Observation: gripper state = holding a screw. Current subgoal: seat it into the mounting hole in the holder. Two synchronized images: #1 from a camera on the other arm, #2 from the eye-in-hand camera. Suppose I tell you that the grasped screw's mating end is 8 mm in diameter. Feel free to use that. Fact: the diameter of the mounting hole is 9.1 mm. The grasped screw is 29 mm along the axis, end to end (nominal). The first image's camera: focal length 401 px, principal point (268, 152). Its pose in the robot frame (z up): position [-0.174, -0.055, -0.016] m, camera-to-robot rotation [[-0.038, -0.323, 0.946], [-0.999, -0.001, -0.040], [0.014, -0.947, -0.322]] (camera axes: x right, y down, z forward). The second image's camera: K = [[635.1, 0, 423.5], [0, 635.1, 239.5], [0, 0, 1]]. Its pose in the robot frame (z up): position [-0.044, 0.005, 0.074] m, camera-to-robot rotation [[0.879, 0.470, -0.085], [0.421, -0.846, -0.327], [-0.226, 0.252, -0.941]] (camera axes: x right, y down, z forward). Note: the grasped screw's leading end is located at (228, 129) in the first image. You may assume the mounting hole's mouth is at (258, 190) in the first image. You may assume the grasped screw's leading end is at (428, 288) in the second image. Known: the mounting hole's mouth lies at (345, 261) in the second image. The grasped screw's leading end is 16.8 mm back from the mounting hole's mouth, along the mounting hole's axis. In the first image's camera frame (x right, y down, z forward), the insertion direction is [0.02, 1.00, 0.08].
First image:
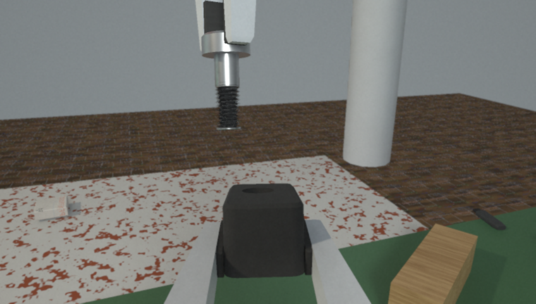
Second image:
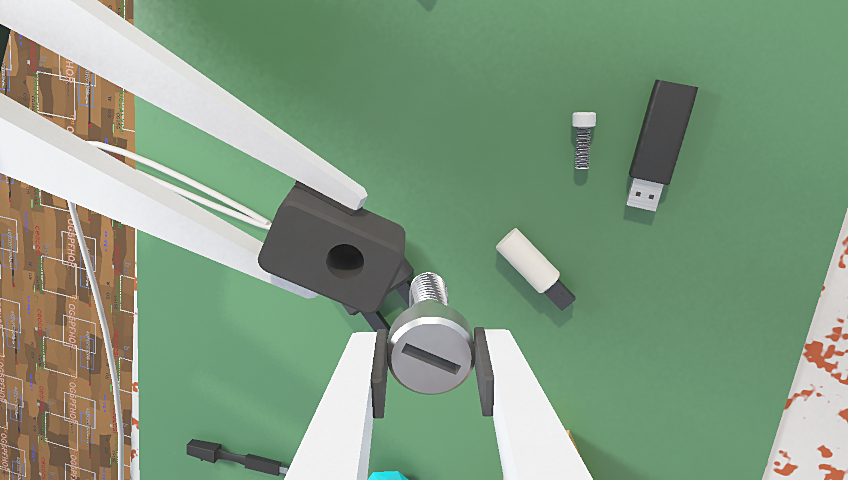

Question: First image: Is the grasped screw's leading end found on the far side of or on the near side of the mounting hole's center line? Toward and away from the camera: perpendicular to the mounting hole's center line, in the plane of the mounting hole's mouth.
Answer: far side
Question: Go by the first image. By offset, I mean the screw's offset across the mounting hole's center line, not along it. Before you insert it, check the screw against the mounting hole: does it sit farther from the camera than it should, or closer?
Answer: Farther
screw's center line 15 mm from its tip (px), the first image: (227, 81)
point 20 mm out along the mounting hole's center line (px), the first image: (256, 118)
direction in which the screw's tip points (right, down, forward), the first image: [0.02, 1.00, 0.08]
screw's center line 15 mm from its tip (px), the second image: (429, 320)
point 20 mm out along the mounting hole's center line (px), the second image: (334, 297)
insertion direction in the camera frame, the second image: [-0.01, -0.34, 0.94]
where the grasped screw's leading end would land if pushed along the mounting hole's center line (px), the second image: (427, 259)
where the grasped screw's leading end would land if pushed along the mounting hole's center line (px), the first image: (230, 181)
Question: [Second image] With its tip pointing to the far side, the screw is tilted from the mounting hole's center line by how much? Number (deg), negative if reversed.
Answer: 0
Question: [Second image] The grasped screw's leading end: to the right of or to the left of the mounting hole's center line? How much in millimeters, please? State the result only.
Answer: right, 19 mm
